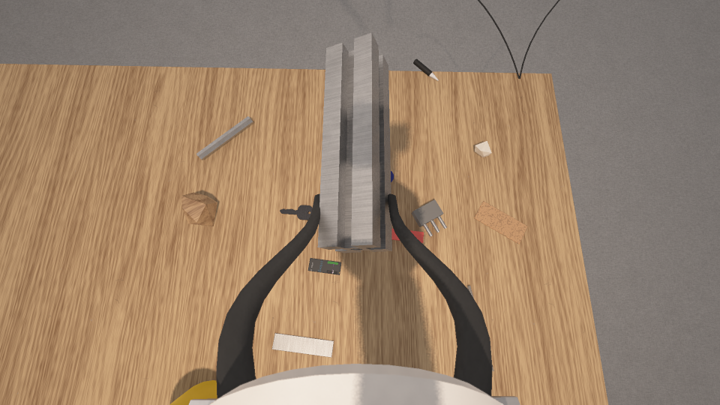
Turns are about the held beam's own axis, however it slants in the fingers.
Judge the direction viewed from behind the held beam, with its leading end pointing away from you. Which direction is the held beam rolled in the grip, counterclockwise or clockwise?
Counterclockwise

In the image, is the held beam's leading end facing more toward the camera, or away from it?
Away

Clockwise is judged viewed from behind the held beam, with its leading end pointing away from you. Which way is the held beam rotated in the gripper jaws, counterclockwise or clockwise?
Counterclockwise
